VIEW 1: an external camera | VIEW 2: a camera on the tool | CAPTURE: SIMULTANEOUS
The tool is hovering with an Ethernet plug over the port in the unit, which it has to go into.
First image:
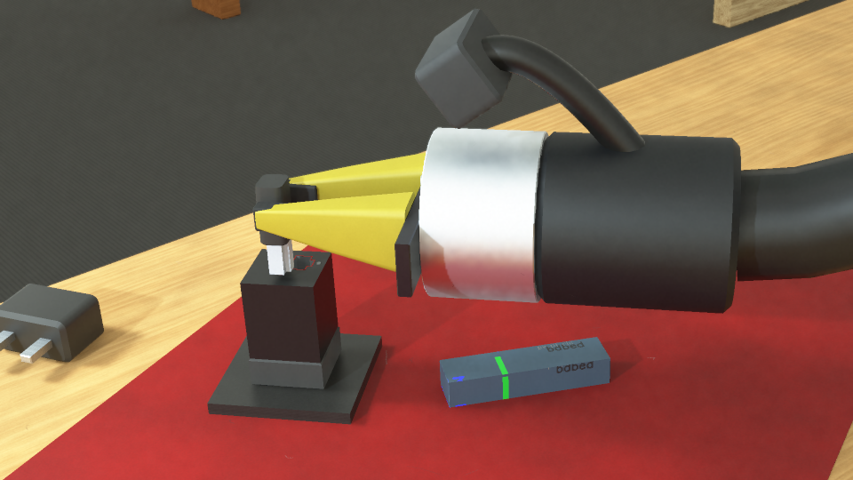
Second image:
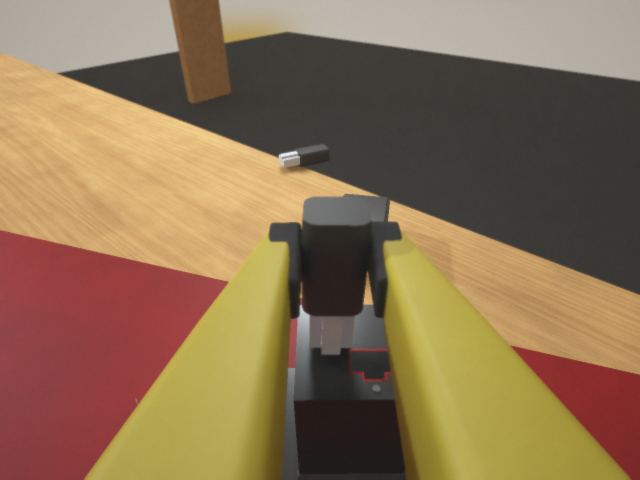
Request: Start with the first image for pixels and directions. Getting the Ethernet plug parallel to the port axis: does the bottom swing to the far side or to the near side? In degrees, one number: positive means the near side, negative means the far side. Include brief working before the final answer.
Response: If it were straight, the Ethernet plug would be seen about 62° from end-on
It's seen about 63° from end-on
Its rear end leans 63 - 62 = 1° to the far side, so its bottom points to the near side
So: -1
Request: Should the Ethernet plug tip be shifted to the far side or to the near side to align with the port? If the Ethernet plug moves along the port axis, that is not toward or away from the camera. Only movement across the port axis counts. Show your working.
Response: The first image: bottom at [280, 268], port at [300, 262]
The second image: bottom at [330, 338], port at [372, 361]
Let g be the gap along the axis, d the offset away from the first image's camera, and s the offset to the right in the first image
s ≈ -9.0 mm
In the first image it looks -1.8 mm out along the axis: 0.88 g + 0.47 d = -1.8
In the second image it looks -12.3 mm across the axis (right is positive): 0.86 d + 0.51 s = -12.3
Solving: g = 2.7 mm, d = -9.0 mm
So: far side
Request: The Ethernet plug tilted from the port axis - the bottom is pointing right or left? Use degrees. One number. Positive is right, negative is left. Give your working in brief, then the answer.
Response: Bottom at [280, 268]
30 mm back along its center line: [274, 206]
If it were straight, that would be at [273, 207]
The difference has a component of 0.7 px right
At about 2.35 px/mm, that's 0.7 / 2.35 = 0.3 mm
Its rear end leans asin(0.3 / 30) = 1° that way, so its bottom points left
So: -1
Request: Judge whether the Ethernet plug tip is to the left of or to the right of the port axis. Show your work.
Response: Bottom at [280, 268], port at [300, 262]
Gap along the axis ≈ 2.7 mm
Pushed straight in, it lands at [281, 274]
Its miss has a component of 20.3 px left
Scale that way ≈ 2.26 px/mm
Offset = 20.3 / 2.26 = 9.0 mm
So: left
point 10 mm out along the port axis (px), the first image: [298, 242]
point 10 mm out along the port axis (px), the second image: [375, 336]
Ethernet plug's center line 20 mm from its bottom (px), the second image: [332, 285]
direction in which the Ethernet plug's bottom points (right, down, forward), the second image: [-0.02, 0.81, 0.59]
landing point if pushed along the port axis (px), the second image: [330, 345]
